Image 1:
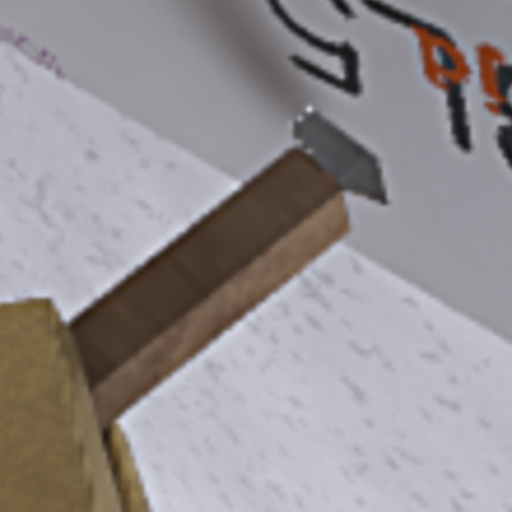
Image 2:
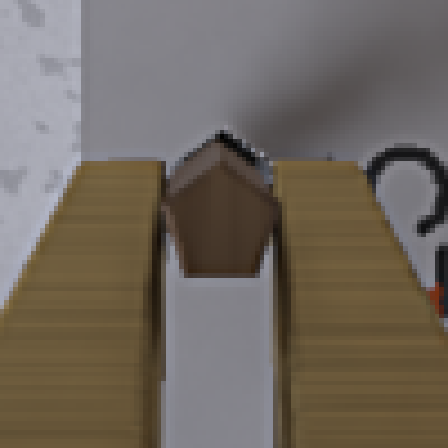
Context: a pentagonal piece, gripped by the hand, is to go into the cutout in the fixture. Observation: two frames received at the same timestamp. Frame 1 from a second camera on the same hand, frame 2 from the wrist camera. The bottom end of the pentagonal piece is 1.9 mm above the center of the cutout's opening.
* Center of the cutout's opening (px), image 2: [223, 182]

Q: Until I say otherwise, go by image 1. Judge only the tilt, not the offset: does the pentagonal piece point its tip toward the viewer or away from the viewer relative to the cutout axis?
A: Toward

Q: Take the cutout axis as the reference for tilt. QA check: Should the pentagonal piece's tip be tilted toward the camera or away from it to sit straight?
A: The tip should be tilted 4° away from the camera.
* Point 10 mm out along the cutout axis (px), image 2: [224, 212]
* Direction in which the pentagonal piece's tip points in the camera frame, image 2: [-0.01, 0.13, 0.99]

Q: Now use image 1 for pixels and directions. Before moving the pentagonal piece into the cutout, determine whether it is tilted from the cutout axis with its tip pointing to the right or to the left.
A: Right

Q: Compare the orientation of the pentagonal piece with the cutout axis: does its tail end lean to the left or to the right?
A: Left
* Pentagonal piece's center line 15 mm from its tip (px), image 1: [141, 324]
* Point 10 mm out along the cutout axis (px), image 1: [238, 264]
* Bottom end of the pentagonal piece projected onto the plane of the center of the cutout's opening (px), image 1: [338, 162]
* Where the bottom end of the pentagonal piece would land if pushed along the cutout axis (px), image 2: [215, 180]
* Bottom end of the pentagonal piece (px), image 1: [319, 182]
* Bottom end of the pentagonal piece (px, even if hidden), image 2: [215, 185]
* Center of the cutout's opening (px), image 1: [338, 157]
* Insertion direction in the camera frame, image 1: [0.69, -0.65, 0.31]
